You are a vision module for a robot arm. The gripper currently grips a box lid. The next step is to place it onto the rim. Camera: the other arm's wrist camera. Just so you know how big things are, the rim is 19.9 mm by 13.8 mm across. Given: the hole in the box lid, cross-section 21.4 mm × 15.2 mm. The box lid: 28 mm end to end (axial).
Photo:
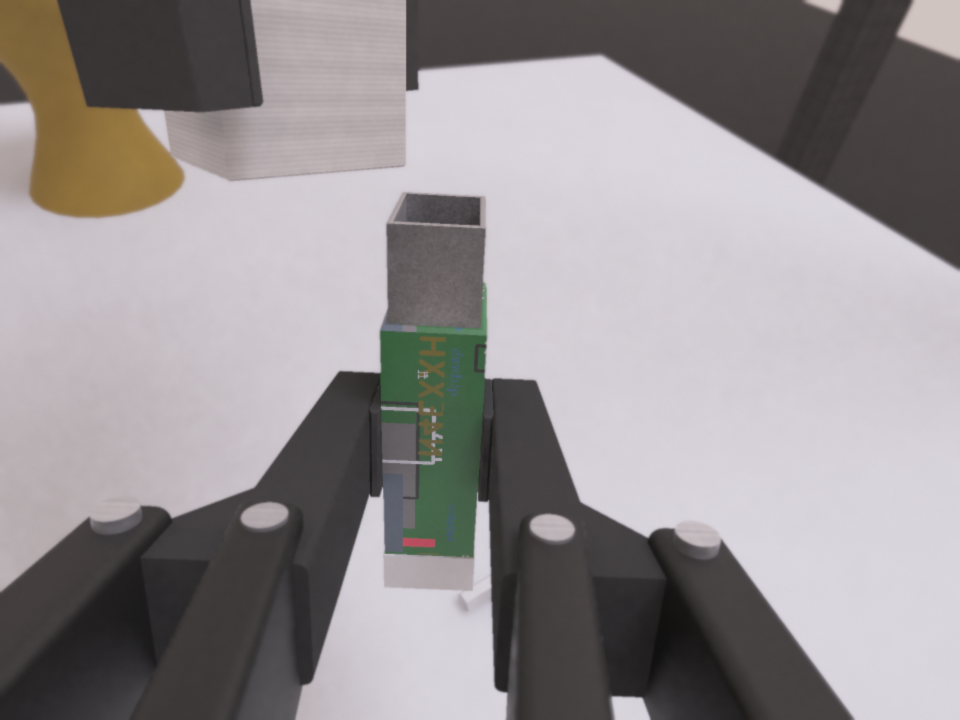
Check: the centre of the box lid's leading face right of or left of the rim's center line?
Left

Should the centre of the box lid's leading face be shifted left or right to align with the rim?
Right

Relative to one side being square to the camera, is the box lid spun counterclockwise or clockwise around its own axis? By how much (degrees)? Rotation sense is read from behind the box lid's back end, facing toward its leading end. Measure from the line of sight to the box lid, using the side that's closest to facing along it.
Counterclockwise, 26°

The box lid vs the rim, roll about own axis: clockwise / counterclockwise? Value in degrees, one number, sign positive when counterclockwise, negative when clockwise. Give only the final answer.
-48

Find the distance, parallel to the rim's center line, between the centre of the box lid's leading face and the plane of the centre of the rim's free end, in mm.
6.0 mm

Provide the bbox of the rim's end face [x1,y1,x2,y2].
[386, 191, 486, 228]

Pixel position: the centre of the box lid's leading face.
(290, 162)

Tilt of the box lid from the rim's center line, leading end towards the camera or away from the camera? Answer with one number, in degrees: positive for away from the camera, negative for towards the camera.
-1

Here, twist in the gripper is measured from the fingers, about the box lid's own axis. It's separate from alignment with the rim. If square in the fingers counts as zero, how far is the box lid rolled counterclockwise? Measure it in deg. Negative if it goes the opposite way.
-28

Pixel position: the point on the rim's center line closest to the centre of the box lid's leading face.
(441, 167)

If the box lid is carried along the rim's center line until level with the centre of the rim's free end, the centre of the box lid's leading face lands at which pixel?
(293, 204)

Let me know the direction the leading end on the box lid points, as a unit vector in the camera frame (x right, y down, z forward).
[-0.05, 0.90, 0.44]

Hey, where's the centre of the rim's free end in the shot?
(440, 208)

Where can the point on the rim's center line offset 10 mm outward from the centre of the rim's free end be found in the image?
(442, 139)
